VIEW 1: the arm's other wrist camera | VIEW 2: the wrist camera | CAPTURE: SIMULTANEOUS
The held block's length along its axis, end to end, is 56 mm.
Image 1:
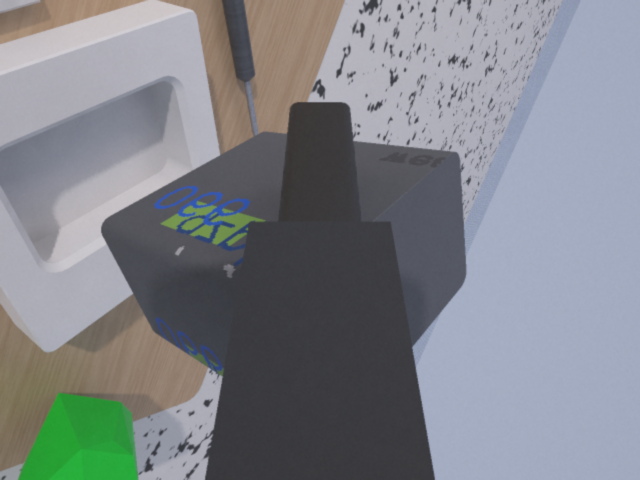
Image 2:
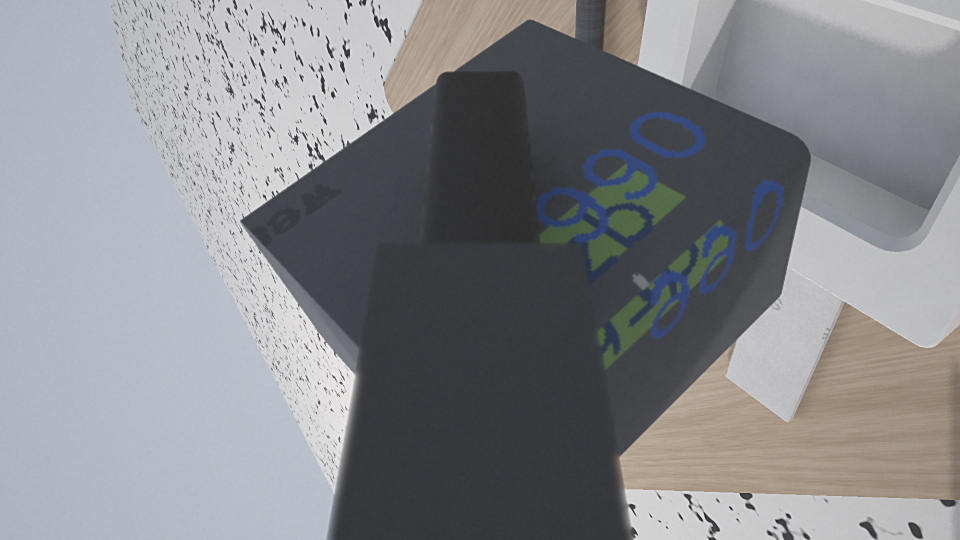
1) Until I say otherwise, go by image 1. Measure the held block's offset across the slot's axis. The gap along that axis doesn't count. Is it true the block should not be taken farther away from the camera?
Yes
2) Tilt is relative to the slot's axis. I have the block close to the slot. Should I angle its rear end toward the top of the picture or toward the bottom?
Bottom
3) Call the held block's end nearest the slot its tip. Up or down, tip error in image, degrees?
Down 6.7°
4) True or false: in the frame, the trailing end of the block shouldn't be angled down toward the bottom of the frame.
False
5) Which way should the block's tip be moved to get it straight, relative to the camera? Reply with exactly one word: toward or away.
toward
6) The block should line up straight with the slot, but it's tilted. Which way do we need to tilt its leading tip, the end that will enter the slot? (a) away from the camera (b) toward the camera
b
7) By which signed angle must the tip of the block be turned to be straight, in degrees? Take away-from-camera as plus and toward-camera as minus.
-14.0°
